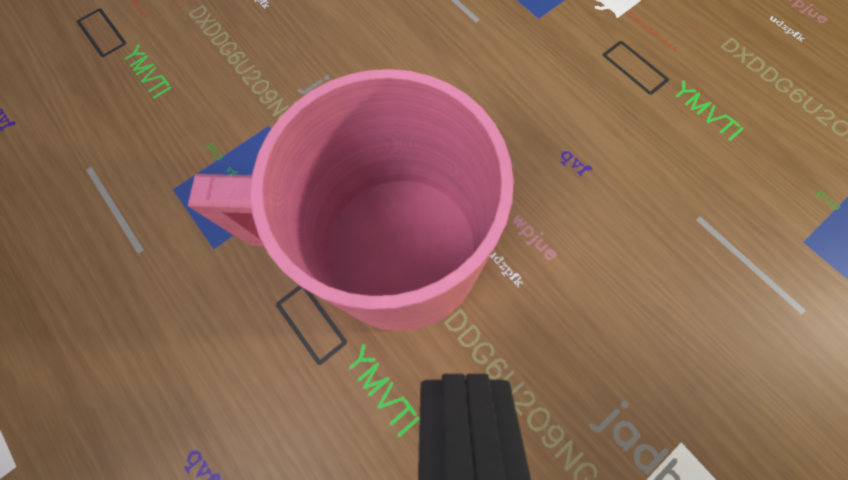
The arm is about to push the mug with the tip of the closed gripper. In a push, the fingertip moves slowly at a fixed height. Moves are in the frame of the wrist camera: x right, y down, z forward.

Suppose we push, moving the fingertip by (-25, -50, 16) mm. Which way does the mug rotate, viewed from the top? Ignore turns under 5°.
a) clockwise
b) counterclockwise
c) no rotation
c
